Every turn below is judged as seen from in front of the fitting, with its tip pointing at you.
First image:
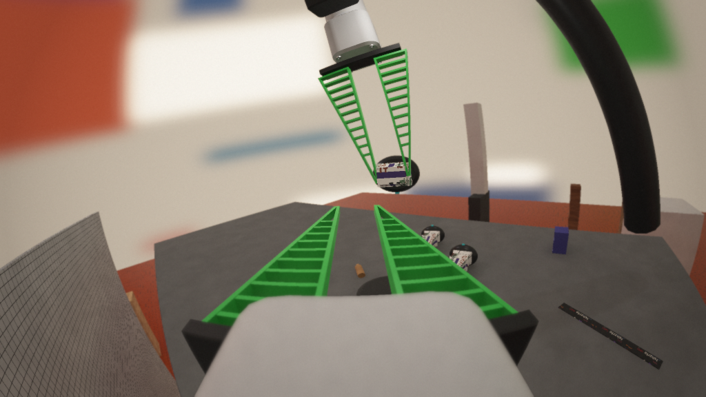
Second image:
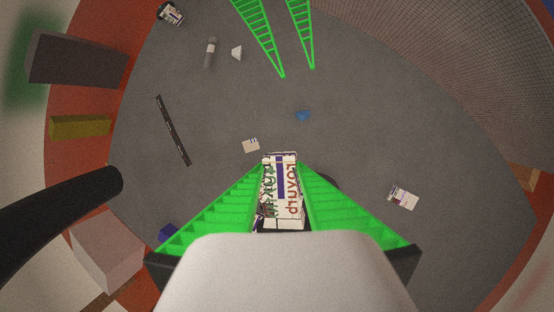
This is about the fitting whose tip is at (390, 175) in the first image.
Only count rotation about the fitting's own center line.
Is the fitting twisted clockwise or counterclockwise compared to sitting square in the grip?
Clockwise
